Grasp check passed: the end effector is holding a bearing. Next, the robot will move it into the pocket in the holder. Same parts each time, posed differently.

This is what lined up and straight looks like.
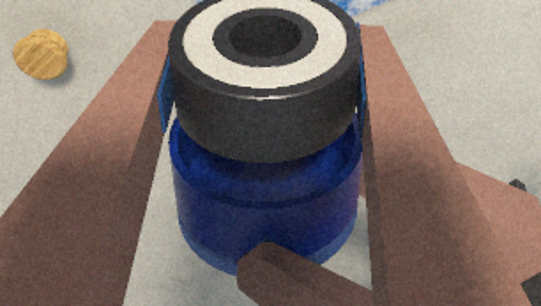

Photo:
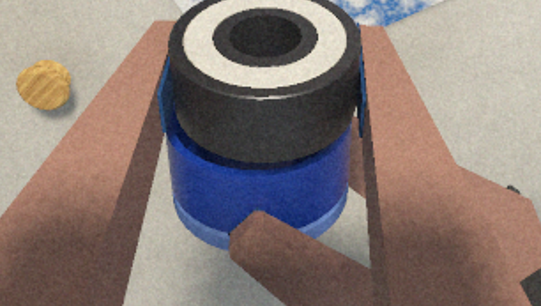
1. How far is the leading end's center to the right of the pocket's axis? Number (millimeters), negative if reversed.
1.7
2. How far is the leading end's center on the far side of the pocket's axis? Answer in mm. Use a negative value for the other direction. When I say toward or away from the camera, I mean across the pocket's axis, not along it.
-7.9
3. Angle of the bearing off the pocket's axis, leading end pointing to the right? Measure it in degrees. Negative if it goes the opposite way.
0

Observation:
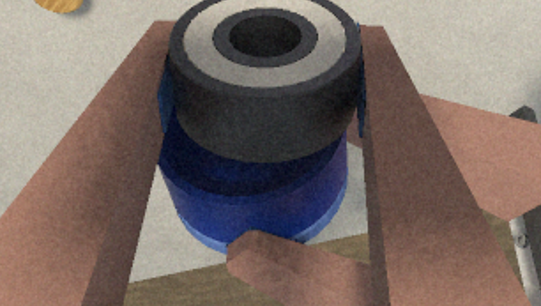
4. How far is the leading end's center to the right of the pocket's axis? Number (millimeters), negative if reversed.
4.7
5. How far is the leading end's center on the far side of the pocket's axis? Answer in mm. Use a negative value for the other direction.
-1.1
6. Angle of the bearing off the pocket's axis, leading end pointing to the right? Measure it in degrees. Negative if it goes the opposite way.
-7

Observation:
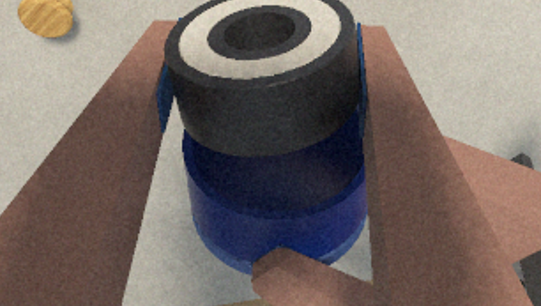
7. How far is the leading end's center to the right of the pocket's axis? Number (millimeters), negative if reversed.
-1.9
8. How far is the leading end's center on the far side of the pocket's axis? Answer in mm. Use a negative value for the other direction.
1.2
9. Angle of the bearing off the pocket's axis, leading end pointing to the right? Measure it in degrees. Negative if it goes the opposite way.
7

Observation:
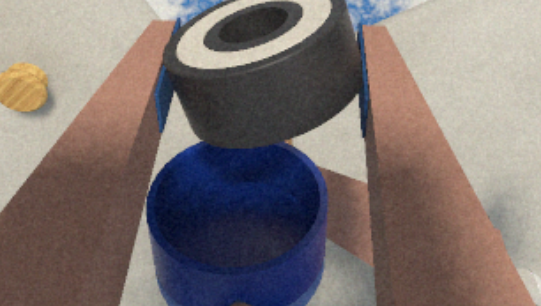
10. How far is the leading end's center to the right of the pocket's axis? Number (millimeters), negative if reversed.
9.1
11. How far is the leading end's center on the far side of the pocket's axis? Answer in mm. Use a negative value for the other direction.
-0.9
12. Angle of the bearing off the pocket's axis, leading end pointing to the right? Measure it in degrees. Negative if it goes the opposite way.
16

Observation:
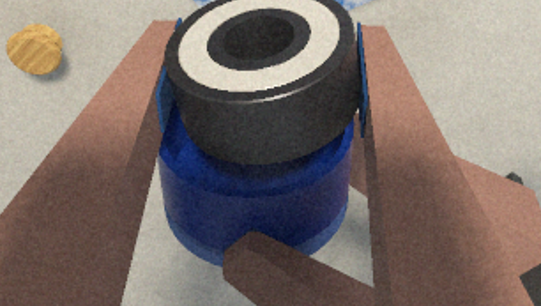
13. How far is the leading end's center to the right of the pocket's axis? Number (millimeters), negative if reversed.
3.5
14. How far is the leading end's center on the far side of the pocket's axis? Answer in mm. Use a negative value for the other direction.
0.9
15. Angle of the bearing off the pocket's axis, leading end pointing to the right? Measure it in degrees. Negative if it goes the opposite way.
8

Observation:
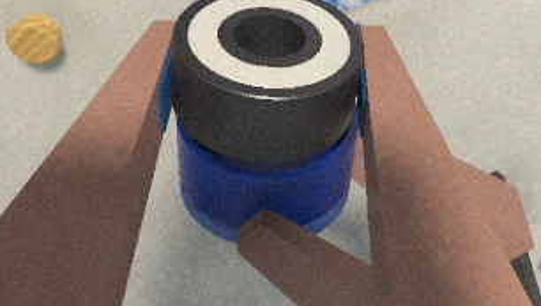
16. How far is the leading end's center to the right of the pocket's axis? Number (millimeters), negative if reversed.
-1.2
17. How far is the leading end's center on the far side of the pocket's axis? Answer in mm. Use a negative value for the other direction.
-9.8
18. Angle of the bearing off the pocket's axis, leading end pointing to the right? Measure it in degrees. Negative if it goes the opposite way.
-3

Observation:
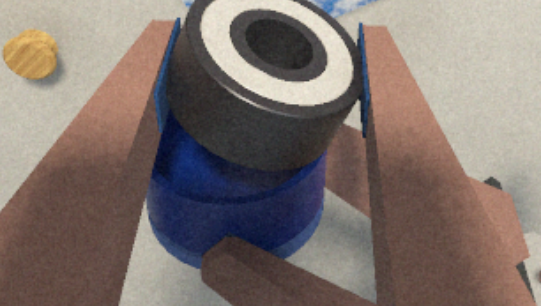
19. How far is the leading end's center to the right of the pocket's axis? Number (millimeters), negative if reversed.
4.6
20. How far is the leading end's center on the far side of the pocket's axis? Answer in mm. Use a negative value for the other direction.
-3.4
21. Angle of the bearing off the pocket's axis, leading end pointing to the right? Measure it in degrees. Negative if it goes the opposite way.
-20
